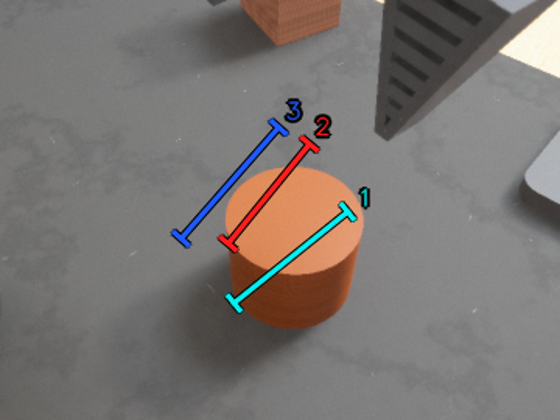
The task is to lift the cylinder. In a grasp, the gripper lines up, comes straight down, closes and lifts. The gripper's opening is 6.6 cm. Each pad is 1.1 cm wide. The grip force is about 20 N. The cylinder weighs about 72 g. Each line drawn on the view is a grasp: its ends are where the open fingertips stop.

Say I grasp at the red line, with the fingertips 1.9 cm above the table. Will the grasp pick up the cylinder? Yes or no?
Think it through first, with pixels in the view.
Open fingertips: (228, 243) and (309, 144)
Way in: a finger hits the cylinder at (225, 220).
Answer: No
